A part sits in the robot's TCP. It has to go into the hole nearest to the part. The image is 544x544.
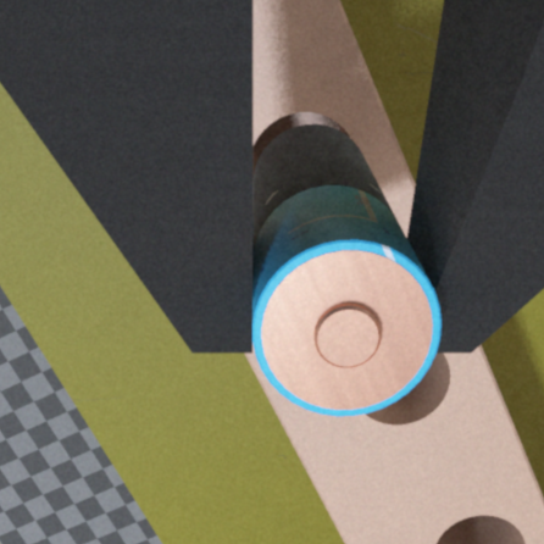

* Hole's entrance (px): (303, 169)
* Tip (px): (310, 183)
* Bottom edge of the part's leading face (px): (308, 239)
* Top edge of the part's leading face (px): (312, 123)
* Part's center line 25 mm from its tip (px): (320, 224)
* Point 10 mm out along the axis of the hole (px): (306, 182)
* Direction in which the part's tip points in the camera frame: [0.02, -0.44, 0.90]
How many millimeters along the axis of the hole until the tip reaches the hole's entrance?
Hard to tell from nearly end-on: about 0 to 17 mm. A look from the side would settle it.
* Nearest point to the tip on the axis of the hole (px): (307, 187)
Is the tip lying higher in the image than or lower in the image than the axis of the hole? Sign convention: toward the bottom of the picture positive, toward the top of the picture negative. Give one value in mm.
-0.6
